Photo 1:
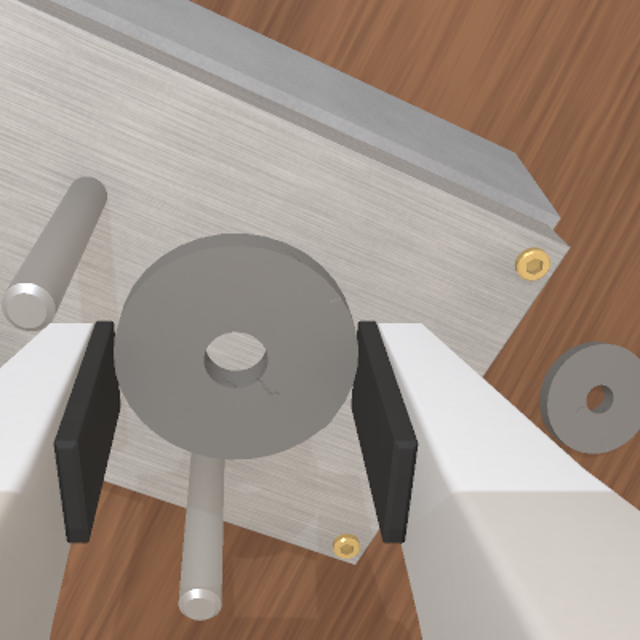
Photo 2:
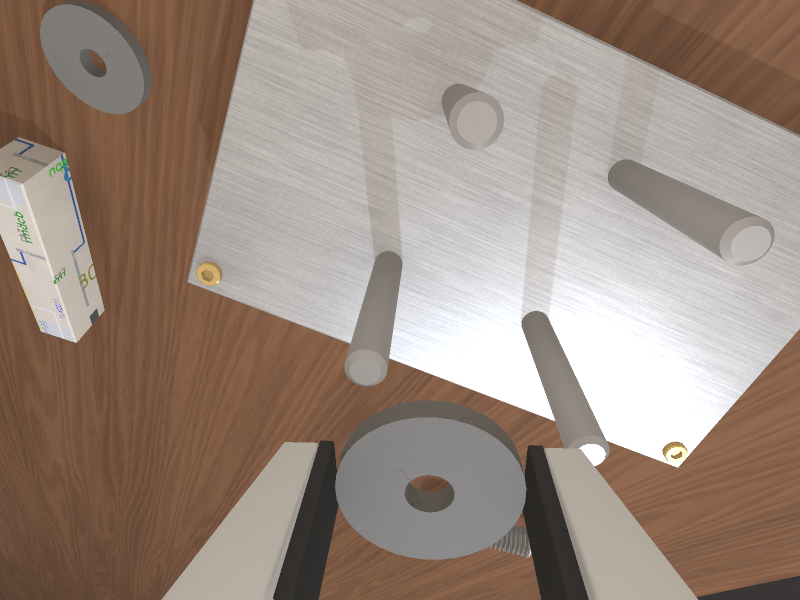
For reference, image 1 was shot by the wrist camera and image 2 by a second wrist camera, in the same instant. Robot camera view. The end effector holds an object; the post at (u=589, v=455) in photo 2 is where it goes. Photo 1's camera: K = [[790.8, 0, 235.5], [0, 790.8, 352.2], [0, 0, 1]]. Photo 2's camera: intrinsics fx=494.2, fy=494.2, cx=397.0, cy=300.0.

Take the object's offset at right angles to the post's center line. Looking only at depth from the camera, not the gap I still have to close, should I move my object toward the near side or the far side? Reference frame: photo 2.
Toward the far side.
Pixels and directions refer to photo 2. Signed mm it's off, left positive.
26 mm
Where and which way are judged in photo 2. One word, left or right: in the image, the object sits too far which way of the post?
left
